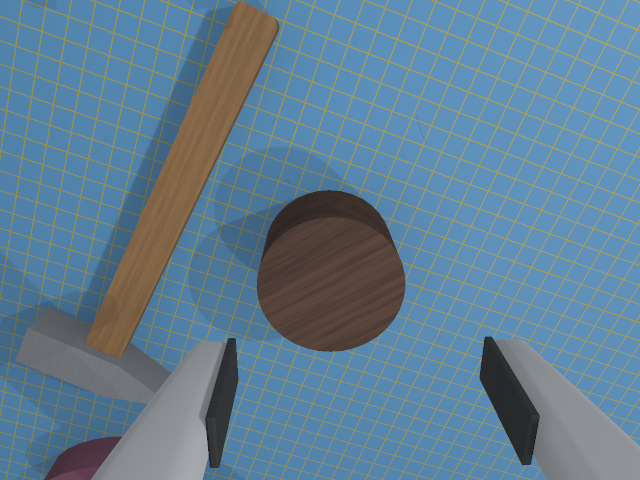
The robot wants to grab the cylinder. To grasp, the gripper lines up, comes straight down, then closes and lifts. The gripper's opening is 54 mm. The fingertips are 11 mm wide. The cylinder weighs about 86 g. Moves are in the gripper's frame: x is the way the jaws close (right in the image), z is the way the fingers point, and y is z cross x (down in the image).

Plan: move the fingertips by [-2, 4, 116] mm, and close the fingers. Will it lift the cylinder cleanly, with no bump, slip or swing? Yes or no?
No
